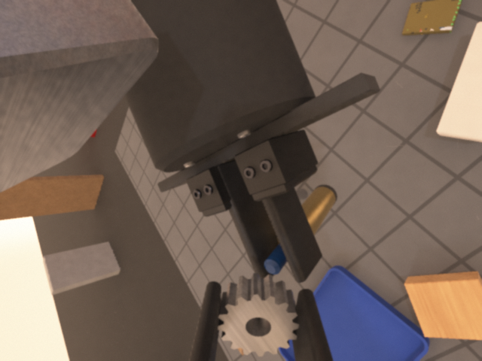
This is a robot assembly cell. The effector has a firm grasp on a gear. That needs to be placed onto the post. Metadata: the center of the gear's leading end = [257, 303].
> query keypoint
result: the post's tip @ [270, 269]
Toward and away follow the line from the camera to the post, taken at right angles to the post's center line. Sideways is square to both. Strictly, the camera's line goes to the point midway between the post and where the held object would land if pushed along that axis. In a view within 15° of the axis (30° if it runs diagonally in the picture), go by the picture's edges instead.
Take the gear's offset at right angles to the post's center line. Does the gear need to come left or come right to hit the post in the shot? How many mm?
Left, 3.6 mm
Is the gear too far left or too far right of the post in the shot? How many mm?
Right, 3.6 mm
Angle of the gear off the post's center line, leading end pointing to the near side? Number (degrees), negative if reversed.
-17
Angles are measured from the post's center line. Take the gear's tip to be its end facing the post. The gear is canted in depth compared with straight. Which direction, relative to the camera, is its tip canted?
Away from the camera
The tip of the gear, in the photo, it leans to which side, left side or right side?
left
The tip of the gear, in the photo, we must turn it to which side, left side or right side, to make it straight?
right
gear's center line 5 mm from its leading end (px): [258, 314]
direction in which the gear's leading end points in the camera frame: [0.04, -0.34, 0.94]
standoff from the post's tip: 17.7 mm
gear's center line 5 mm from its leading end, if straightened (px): [250, 313]
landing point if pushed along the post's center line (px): [278, 273]
